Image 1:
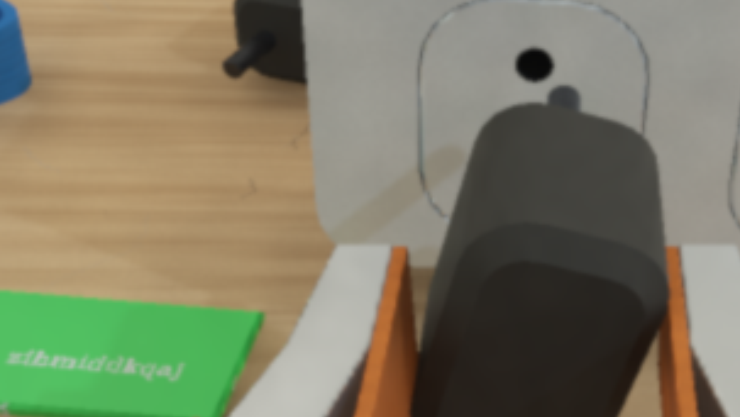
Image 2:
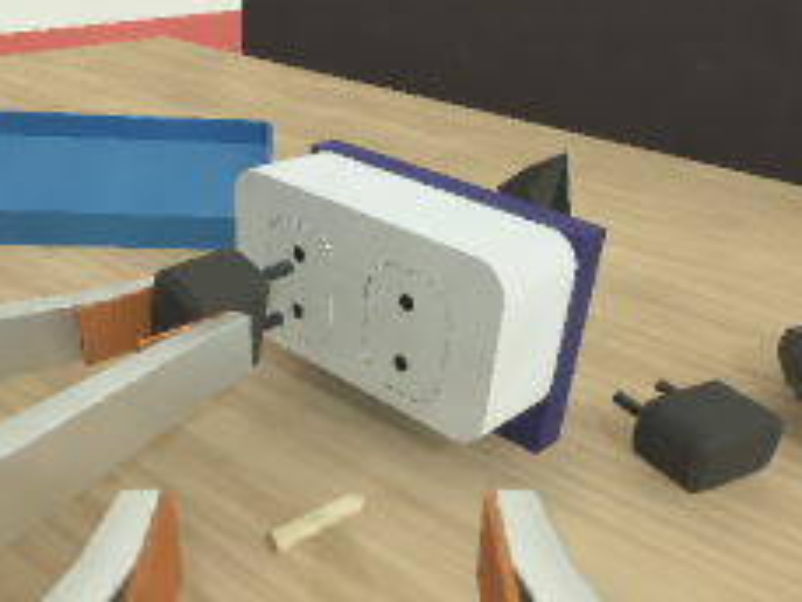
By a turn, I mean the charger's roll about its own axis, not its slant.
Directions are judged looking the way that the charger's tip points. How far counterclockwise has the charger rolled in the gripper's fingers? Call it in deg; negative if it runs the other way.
-17
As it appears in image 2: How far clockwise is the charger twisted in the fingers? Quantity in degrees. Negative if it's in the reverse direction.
17
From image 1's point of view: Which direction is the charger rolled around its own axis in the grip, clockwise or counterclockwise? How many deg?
clockwise, 17°
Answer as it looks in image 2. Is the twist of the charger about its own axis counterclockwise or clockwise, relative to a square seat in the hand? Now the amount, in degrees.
clockwise, 17°
